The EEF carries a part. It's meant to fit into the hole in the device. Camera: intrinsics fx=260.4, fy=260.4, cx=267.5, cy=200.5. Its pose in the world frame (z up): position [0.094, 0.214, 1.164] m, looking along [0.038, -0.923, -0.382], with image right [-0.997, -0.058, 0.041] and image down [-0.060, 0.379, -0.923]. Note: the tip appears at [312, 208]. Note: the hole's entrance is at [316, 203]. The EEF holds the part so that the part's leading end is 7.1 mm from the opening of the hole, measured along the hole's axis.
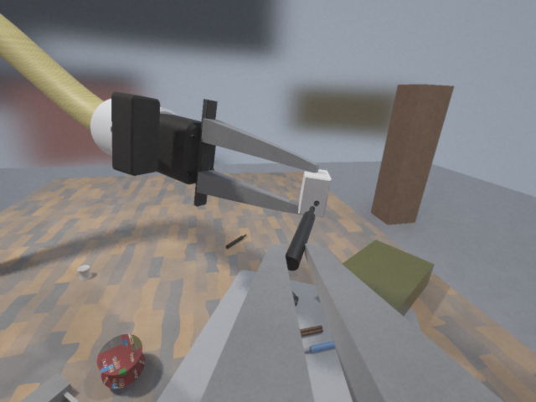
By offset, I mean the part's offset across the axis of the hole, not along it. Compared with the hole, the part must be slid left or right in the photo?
Right
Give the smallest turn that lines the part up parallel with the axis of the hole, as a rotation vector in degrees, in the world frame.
[9, -2, 10]
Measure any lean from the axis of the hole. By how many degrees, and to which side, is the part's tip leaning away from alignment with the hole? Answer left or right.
12 degrees, right
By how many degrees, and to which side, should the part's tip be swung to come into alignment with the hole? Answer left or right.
12 degrees, left
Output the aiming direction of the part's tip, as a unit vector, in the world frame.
[-0.26, -0.97, 0.05]
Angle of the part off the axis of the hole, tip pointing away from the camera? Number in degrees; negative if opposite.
-7
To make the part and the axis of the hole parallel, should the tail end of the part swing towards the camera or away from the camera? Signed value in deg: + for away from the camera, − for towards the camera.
-7
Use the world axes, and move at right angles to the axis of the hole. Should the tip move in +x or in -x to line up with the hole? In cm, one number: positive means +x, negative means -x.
-0.29
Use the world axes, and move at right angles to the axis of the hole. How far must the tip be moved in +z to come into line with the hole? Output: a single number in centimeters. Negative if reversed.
0.17
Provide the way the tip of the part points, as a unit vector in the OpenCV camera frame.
[0.31, -0.40, 0.86]
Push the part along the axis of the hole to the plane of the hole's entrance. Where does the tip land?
[312, 205]
